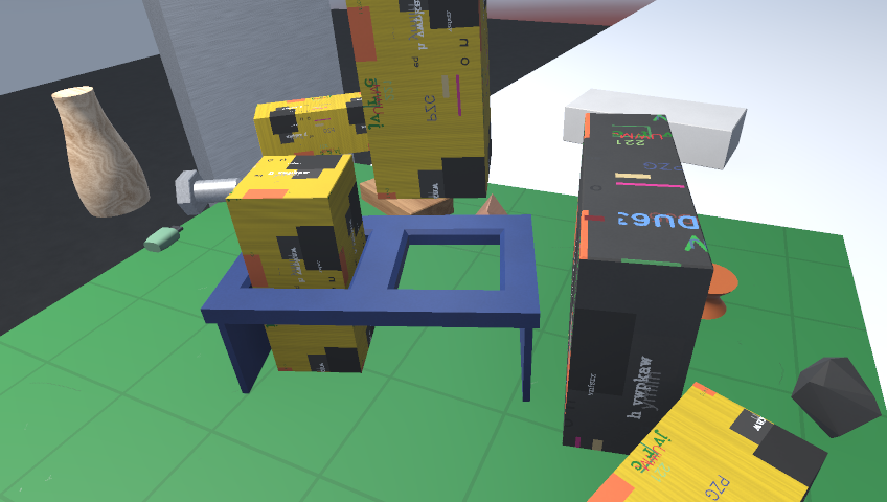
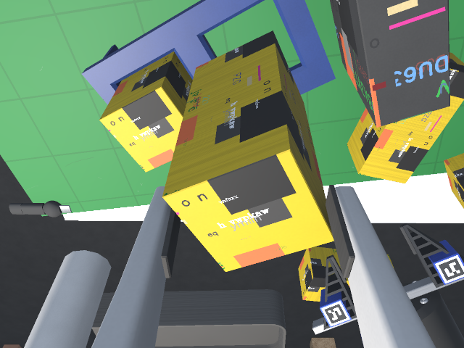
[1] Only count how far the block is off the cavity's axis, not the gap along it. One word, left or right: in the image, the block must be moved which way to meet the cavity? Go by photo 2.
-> right

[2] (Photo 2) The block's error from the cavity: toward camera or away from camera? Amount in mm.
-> Away from camera, 1.5 mm.

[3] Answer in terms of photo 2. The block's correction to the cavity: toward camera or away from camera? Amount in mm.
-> Toward camera, 1.5 mm.

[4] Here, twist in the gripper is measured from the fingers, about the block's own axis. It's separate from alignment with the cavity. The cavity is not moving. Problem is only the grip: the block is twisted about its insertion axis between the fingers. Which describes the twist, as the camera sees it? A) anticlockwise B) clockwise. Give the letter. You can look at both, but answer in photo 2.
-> A

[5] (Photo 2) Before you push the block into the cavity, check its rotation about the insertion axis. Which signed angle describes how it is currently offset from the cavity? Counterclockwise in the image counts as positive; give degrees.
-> -2°
